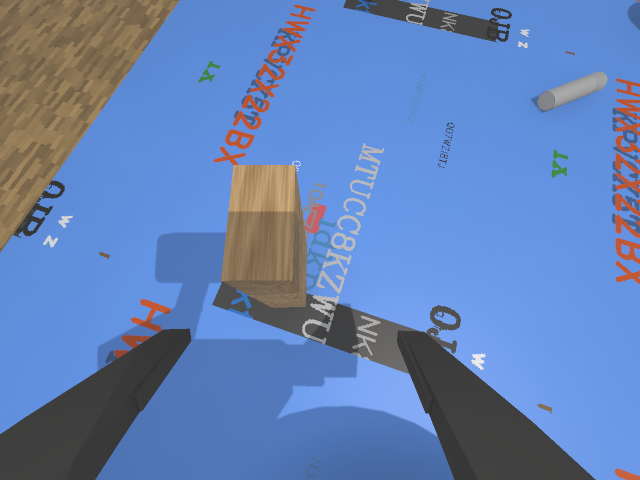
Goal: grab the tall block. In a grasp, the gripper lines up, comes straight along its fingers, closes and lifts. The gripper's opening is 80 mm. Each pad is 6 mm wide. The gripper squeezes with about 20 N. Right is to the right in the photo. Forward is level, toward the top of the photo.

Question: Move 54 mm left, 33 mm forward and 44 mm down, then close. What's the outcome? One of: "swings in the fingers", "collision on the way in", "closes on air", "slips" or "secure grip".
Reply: collision on the way in

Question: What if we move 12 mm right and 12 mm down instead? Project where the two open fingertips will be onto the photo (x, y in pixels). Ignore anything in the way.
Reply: (230, 334) and (416, 335)

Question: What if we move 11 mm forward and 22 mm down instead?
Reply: (214, 308) and (382, 310)

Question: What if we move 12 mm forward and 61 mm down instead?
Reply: (237, 313) and (369, 314)
